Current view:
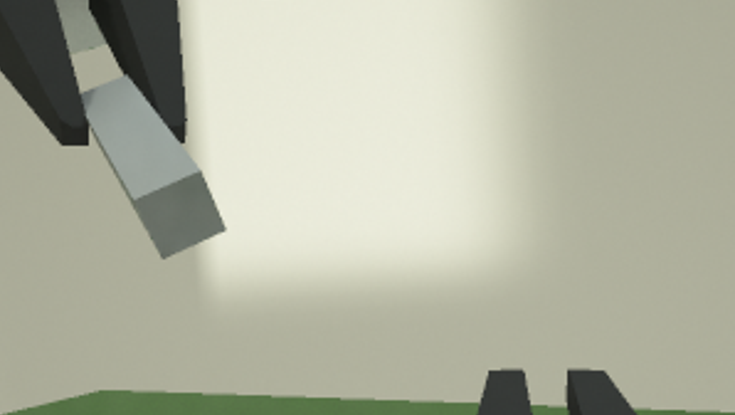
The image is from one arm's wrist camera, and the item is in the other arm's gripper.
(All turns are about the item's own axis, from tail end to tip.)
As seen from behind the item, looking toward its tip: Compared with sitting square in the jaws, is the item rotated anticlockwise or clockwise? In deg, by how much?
23.5° clockwise
